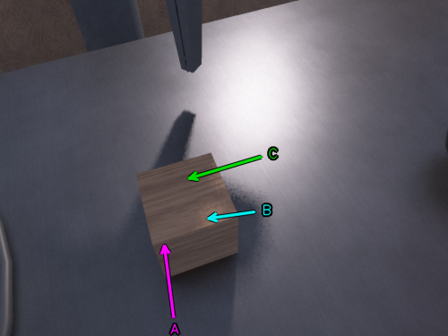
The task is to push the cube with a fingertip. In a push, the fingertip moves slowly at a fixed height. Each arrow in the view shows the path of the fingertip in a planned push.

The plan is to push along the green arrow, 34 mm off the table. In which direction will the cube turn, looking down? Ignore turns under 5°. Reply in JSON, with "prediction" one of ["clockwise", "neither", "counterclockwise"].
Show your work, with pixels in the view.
The push goes from [260, 156] to [189, 178].
In the view, it goes mostly left.
The center of mass is at [188, 214]. Projected to the push's height, it's at [187, 206].
The push's line passes above the center of mass.
Pushing left, above the center of mass, turns it counterclockwise.
Answer: {"prediction": "counterclockwise"}
